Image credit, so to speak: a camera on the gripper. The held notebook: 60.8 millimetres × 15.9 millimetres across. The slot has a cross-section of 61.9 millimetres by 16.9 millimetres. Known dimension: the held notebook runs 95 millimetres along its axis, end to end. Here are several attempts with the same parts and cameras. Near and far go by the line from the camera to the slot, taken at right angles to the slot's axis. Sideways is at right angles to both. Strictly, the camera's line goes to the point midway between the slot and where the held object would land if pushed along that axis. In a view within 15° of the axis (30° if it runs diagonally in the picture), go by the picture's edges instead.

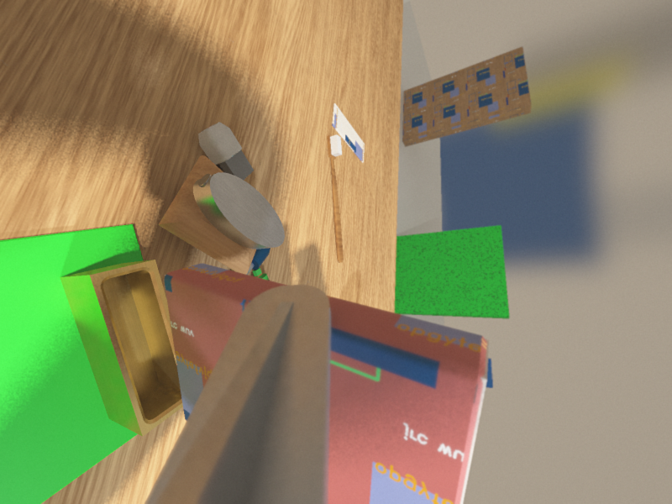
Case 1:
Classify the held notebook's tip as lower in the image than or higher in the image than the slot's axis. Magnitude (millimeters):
higher, 3.5 mm
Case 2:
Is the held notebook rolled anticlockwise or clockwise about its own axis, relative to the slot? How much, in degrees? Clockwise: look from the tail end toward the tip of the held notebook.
0°
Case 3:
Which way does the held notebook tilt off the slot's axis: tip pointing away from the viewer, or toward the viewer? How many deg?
toward, 7°
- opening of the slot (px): [149, 344]
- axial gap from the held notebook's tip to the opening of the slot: 26.8 mm

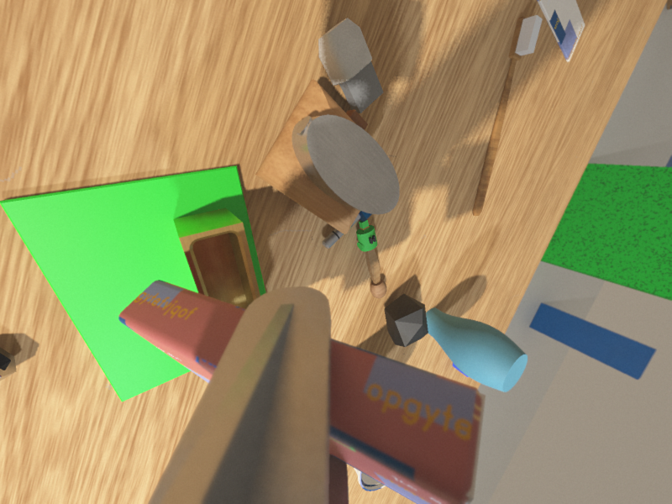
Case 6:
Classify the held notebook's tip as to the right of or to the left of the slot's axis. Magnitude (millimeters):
left, 18.6 mm
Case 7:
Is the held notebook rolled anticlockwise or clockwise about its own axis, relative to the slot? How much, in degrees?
anticlockwise, 20°
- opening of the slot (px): [234, 303]
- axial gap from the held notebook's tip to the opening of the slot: 9.6 mm

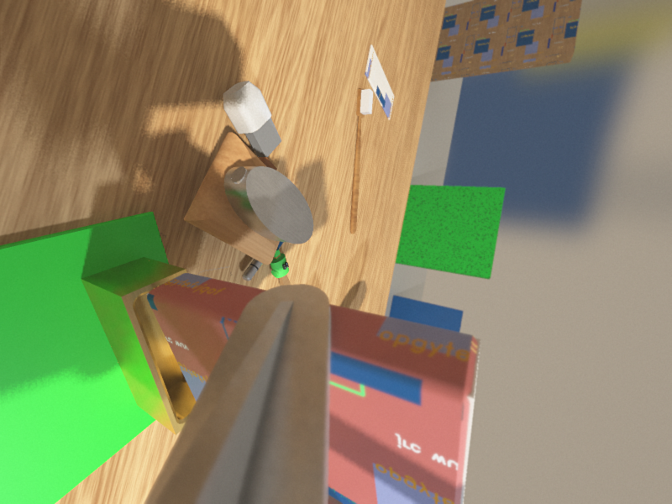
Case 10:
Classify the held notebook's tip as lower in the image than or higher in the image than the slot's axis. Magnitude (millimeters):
higher, 4.1 mm
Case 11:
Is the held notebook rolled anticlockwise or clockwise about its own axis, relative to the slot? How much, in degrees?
anticlockwise, 4°
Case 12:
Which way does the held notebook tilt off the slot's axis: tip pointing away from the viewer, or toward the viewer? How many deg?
away, 3°
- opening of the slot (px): [180, 354]
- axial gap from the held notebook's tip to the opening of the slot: 11.3 mm

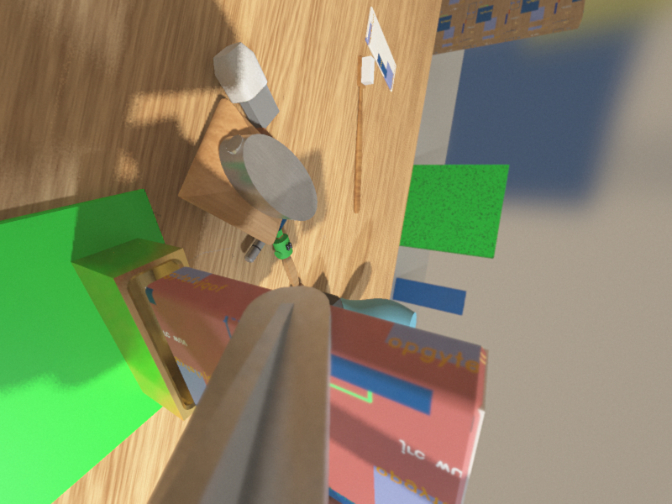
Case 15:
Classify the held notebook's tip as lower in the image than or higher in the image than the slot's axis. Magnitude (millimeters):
0.0 mm
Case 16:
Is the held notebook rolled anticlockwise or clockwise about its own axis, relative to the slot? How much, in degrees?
0°
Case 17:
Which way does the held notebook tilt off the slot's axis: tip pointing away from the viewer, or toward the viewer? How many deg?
0°
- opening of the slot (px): [183, 339]
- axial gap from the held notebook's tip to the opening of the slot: 5.7 mm

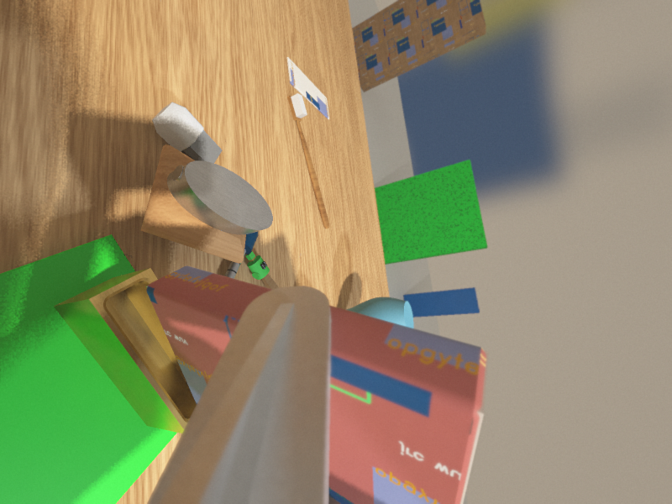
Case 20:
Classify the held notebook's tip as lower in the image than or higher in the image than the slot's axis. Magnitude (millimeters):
higher, 3.3 mm
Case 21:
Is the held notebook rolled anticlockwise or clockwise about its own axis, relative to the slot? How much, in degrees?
clockwise, 1°
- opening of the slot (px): [169, 351]
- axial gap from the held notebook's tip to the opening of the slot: 19.6 mm
